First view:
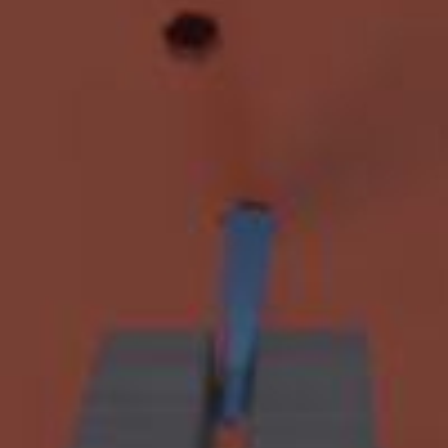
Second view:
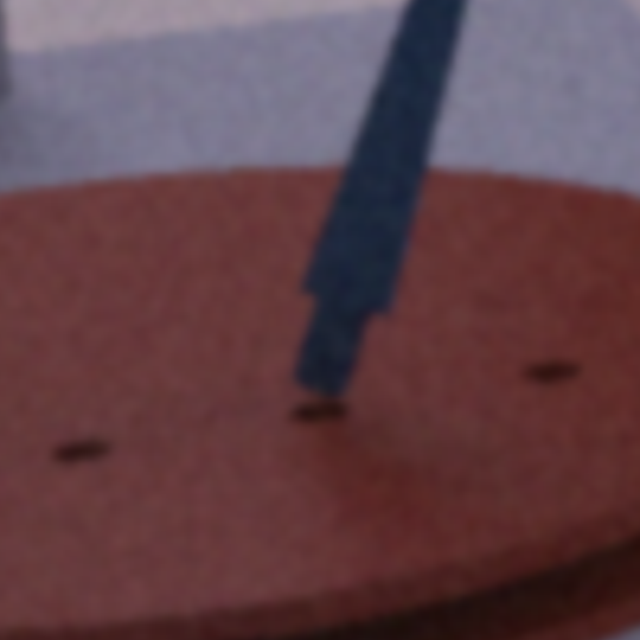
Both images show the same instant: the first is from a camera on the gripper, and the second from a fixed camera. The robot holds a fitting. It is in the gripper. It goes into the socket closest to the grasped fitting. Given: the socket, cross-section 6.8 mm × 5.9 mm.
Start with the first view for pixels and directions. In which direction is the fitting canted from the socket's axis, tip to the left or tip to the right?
right
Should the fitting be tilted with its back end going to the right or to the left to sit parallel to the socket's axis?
right
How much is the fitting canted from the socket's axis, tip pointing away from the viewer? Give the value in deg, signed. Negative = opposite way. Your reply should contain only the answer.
21
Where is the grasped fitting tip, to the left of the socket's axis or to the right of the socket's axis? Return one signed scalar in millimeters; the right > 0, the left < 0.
-0.3
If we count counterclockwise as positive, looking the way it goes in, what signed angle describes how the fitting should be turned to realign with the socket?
21°
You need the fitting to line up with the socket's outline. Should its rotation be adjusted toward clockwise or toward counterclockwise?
It should be adjusted toward counterclockwise.
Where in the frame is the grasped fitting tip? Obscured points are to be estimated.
[247, 235]
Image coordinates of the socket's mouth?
[248, 225]
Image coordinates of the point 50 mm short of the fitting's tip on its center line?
[238, 338]
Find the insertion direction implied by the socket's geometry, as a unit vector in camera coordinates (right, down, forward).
[-0.12, -0.60, 0.79]
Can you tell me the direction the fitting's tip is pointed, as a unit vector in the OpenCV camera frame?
[-0.06, -0.28, 0.96]
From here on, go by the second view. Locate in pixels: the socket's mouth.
[319, 411]
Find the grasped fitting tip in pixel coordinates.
[318, 388]
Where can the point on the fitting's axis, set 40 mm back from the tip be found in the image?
[436, 7]
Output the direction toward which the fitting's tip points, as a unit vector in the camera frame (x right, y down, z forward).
[-0.31, 0.95, 0.11]
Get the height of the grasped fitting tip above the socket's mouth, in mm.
2.3 mm
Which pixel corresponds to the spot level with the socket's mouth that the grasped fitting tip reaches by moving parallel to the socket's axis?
[320, 410]
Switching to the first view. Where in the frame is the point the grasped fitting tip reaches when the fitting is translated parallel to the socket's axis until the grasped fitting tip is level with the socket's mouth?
[245, 224]
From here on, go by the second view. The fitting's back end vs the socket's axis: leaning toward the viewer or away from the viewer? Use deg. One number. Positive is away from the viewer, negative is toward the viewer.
3
